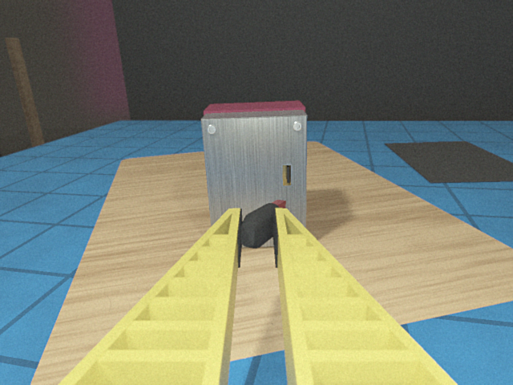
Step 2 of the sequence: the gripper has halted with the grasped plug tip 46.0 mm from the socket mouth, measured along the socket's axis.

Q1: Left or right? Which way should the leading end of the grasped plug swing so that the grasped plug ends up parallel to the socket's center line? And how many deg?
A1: 21 degrees left

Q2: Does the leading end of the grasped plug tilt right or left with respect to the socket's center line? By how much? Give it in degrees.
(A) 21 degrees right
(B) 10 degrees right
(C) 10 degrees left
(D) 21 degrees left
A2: A
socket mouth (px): (286, 175)
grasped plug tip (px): (281, 212)
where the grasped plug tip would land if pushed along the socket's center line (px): (276, 180)

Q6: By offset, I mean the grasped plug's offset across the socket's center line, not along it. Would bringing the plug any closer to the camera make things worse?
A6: No

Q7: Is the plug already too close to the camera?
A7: No

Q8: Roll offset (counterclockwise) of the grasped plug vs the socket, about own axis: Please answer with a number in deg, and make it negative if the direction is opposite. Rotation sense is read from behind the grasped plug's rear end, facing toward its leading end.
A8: -2

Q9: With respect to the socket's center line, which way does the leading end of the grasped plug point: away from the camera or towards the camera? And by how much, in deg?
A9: 14 degrees away

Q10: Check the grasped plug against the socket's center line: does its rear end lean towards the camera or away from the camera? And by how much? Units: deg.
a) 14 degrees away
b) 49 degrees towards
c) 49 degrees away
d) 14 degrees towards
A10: d
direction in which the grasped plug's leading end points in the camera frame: [0.39, -0.17, 0.90]
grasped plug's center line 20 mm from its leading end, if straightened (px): (283, 232)
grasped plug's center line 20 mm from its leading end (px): (264, 223)
